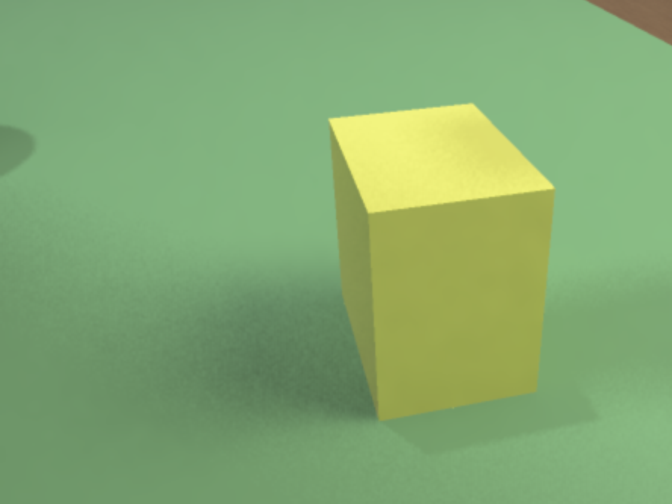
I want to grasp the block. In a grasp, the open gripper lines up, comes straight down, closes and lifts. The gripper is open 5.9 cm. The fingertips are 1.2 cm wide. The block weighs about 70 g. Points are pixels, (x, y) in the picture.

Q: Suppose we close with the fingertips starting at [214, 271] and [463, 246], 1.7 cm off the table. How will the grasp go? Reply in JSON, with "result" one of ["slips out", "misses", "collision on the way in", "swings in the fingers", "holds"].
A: {"result": "collision on the way in"}
